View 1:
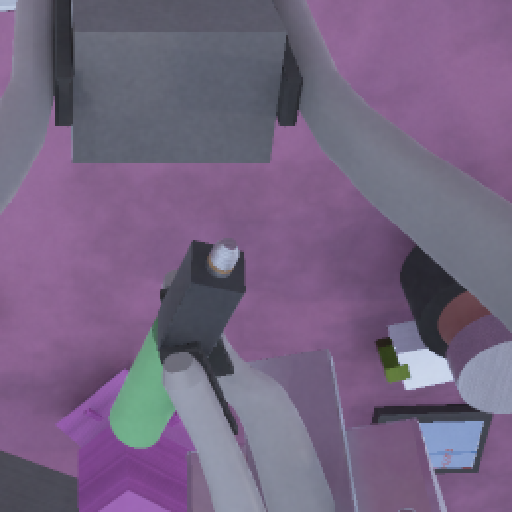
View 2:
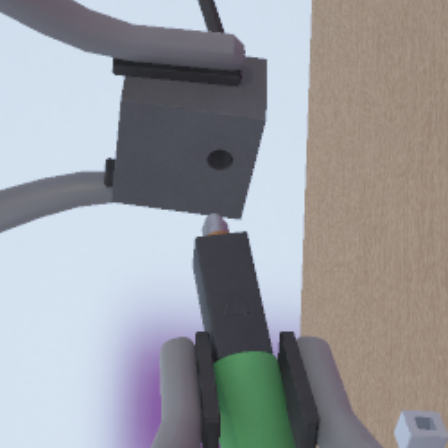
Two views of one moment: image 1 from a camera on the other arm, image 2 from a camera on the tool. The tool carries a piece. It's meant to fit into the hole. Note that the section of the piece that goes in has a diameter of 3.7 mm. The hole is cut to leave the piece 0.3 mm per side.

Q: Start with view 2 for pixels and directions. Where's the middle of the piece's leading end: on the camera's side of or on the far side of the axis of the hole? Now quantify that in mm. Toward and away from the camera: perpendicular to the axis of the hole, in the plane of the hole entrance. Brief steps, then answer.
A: View 2: tip at (212, 217), hole at (220, 160)
View 1: tip at (230, 244), hole at (169, 83)
Let g be the gap along the axis, d the offset away from view 2's camera, and s the offset to the right in view 2
s ≈ -0.5 mm
In view 2 it looks 7.9 mm out along the axis: 0.63 g + 0.78 d = 7.9
In view 1 it looks 21.1 mm out along the axis: 0.86 g + 0.01 d - 0.51 s = 21.1
Solving: g = 24.3 mm, d = -9.5 mm
Answer: 9.5 mm to the camera's side
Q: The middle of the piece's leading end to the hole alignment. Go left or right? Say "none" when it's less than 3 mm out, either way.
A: none
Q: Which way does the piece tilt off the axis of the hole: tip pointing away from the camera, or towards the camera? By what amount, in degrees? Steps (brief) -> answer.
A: If it were straight, the piece would be seen about 43° from end-on
It's seen about 57° from end-on
Its back end leans 57 - 43 = 14° away from the camera, so its tip points towards the camera
Answer: 14° towards
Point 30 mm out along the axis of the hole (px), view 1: (157, 268)
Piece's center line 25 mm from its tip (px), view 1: (178, 340)
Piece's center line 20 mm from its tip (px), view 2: (237, 343)
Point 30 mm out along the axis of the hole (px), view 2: (211, 293)
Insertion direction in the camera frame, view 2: [0.10, -0.80, 0.59]
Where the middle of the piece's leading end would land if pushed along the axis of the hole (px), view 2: (219, 111)
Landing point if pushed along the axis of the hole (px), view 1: (247, 90)
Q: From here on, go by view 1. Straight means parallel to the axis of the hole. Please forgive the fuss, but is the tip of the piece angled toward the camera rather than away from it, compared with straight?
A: Yes
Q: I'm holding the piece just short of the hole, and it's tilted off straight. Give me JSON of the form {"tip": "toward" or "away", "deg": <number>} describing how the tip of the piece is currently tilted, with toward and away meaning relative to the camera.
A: {"tip": "toward", "deg": 12}
